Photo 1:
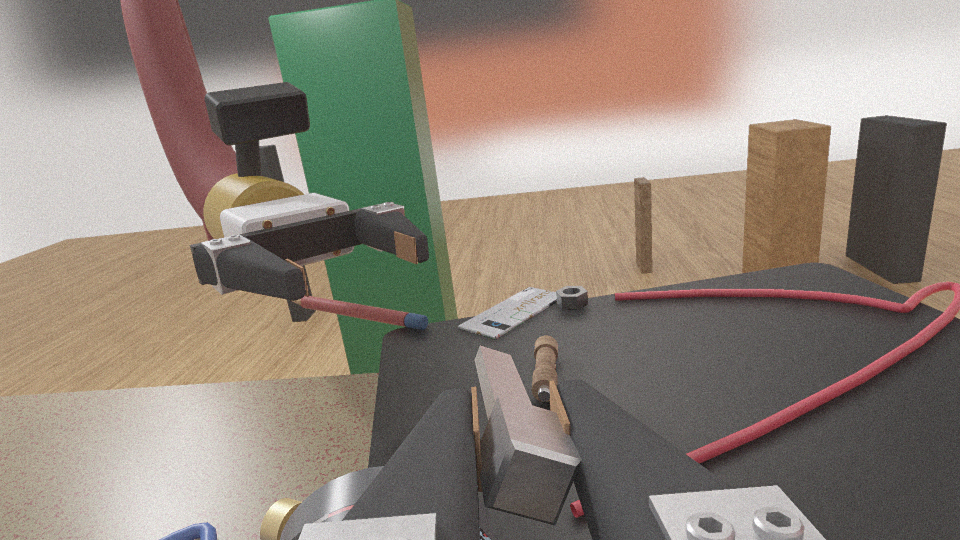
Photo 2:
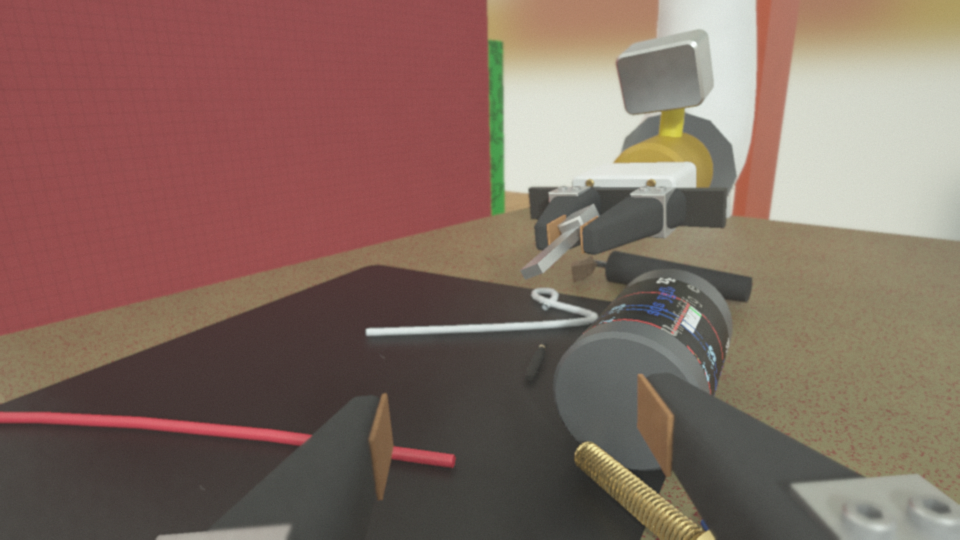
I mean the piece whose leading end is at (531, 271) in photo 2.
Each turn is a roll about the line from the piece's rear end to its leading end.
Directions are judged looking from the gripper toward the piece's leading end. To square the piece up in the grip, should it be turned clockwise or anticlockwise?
Anticlockwise

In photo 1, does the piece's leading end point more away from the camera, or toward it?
Away
